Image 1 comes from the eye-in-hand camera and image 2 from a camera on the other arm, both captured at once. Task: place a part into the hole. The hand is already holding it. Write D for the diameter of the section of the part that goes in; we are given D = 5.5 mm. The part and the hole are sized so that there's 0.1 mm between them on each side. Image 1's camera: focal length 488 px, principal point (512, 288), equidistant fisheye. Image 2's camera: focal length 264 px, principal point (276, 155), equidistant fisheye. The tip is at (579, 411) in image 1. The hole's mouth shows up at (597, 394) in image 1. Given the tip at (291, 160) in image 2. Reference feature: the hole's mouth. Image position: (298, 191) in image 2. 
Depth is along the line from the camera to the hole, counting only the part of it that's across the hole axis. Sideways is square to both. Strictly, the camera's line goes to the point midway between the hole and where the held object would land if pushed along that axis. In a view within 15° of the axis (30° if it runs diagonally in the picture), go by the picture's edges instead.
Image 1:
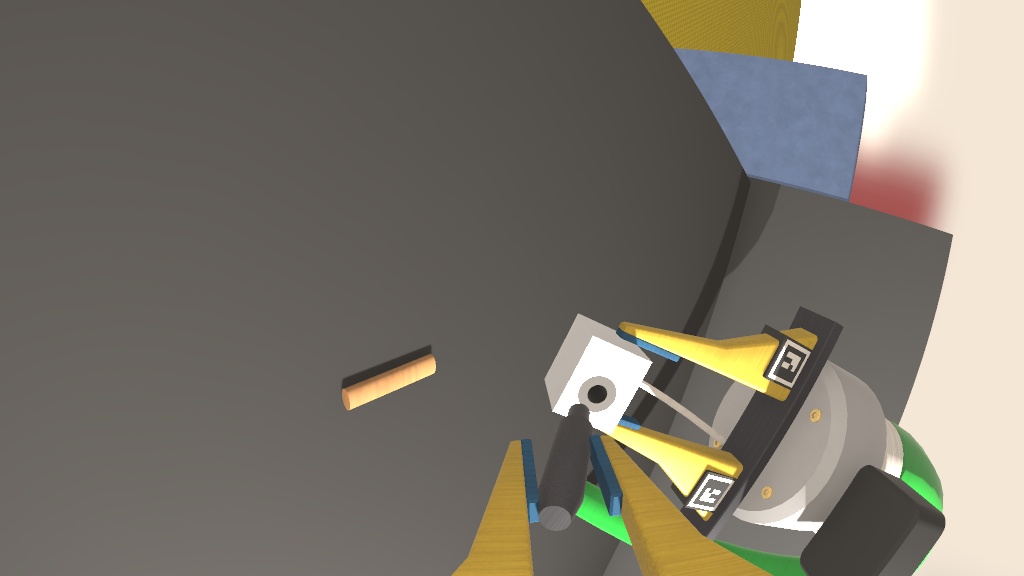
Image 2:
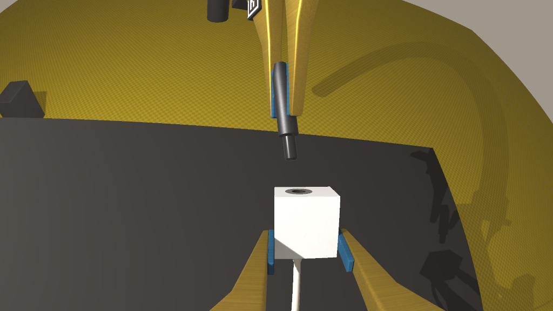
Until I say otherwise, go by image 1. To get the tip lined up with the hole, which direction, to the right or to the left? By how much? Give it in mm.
6 mm right

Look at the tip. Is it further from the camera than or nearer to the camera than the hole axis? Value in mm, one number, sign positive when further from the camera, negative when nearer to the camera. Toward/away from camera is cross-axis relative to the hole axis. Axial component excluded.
-3

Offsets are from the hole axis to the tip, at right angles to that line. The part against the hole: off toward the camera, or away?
toward the camera

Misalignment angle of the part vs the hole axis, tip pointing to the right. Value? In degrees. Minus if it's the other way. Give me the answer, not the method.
12.8

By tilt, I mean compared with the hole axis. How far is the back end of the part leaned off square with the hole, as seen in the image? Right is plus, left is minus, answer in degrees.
-12.8°
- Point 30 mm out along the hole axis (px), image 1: (622, 445)
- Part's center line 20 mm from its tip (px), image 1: (571, 449)
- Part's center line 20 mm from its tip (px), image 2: (286, 115)
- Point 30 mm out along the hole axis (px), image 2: (299, 116)
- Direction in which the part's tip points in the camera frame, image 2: [0.10, 0.98, -0.15]
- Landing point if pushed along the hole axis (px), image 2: (291, 188)
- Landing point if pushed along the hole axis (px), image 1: (572, 393)
